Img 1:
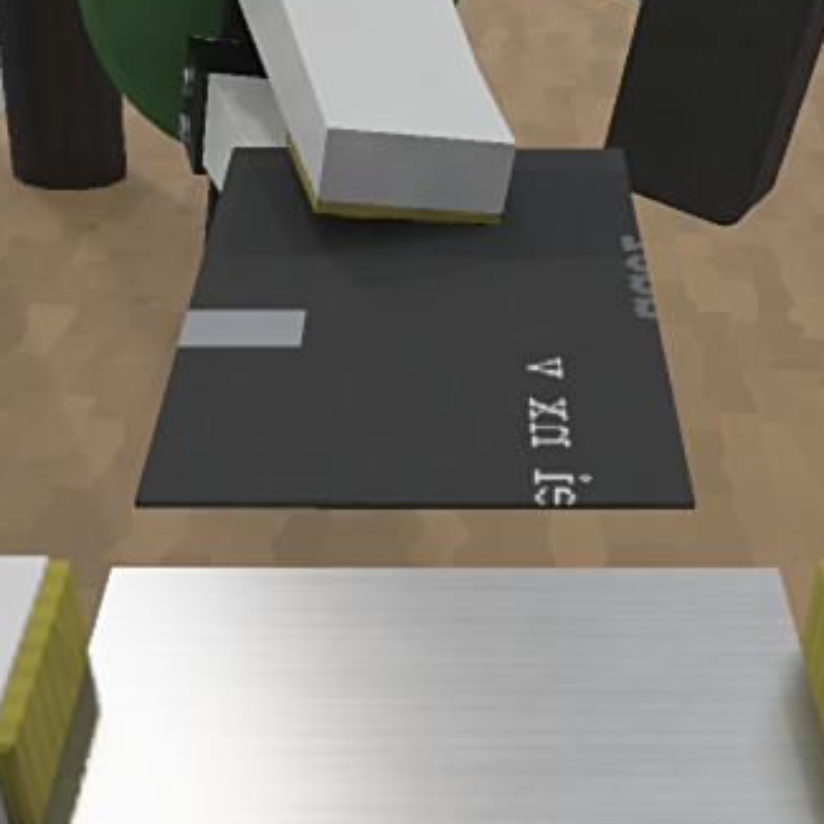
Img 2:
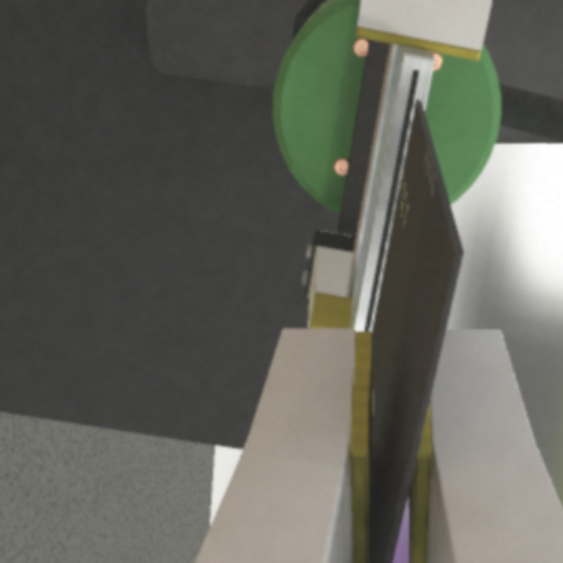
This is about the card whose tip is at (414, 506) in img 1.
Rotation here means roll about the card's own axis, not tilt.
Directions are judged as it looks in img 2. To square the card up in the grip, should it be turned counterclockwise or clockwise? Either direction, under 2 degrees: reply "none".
Counterclockwise

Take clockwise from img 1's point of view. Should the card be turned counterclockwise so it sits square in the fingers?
No

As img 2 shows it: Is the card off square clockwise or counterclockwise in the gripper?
Clockwise
